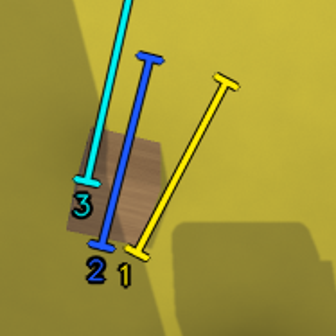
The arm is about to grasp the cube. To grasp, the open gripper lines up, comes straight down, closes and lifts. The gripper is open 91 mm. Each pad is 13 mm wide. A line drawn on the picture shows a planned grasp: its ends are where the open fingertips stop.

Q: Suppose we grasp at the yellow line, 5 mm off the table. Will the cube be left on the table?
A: Yes.
